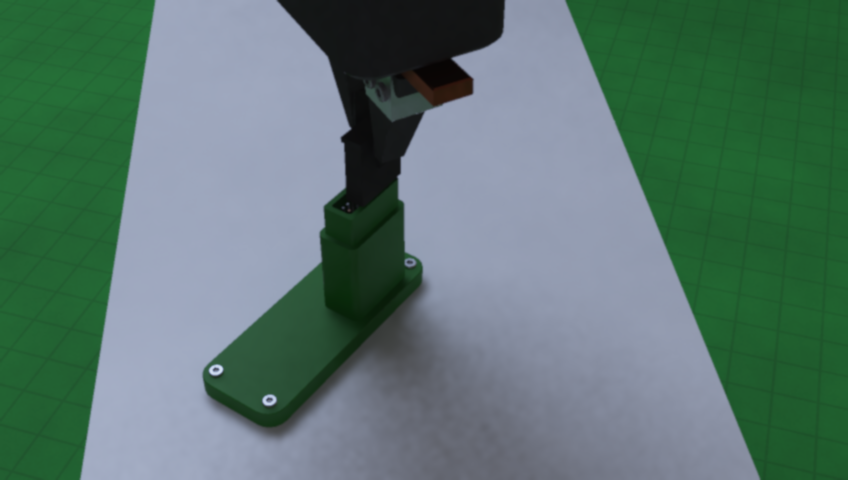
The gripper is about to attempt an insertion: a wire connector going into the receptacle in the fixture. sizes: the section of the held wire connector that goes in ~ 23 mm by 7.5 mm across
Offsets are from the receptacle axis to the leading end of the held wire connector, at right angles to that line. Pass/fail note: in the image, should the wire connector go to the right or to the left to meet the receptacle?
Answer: To the left
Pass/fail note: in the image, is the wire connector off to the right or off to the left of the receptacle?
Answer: Off to the right
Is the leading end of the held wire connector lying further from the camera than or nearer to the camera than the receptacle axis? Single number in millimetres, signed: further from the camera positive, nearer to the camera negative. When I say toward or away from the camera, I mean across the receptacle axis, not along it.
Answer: 2.7
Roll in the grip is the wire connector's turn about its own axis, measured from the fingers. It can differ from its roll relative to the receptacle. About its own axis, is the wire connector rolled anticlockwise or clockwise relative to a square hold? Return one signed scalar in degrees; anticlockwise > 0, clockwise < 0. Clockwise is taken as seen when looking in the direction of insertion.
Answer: 27
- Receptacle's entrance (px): x=361, y=192
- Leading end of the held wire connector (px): x=374, y=186
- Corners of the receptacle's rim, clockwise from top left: x=330, y=206, x=372, y=170, x=391, y=178, x=350, y=215
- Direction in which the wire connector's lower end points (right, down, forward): [-0.02, 0.75, 0.66]
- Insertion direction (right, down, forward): [-0.01, 0.75, 0.66]
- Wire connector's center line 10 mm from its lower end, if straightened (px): x=373, y=163
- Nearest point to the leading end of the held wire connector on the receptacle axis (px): x=361, y=191
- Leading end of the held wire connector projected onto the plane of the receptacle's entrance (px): x=374, y=187
